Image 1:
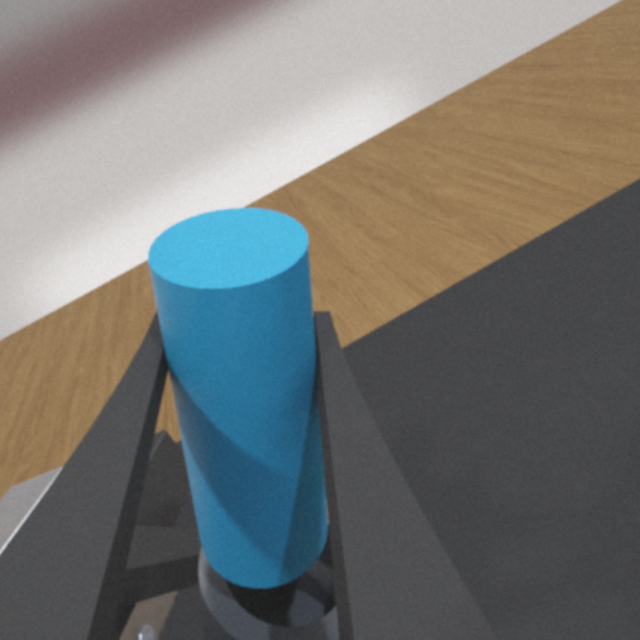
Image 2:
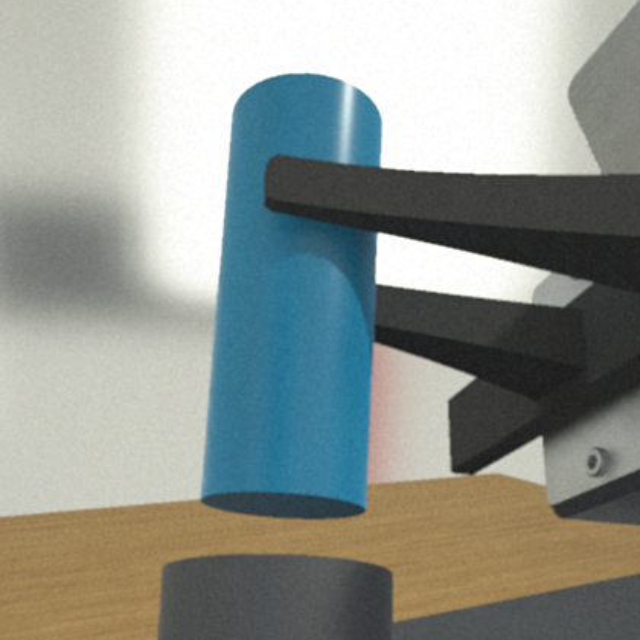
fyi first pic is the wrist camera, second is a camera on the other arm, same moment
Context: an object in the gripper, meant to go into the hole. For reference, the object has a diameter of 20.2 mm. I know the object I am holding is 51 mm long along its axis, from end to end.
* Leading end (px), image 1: [263, 525]
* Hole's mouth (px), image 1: [286, 561]
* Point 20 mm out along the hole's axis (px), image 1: [288, 470]
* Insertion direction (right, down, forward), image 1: [0.00, 0.92, 0.40]
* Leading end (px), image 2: [283, 506]
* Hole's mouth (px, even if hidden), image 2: [277, 573]
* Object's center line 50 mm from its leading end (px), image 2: [306, 134]
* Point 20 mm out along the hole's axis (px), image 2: [281, 421]
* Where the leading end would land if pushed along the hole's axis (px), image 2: [281, 569]
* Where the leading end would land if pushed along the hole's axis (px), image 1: [263, 558]
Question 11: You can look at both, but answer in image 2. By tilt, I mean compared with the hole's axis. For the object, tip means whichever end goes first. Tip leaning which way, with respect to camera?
Away from the camera.
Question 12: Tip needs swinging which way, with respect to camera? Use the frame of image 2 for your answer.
Toward the camera.
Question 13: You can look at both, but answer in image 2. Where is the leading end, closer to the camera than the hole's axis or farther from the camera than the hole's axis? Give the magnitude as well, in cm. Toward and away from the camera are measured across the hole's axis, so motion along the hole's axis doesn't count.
Closer, 0.4 cm
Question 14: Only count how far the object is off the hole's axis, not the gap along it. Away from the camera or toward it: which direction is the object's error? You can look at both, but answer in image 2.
Toward the camera.
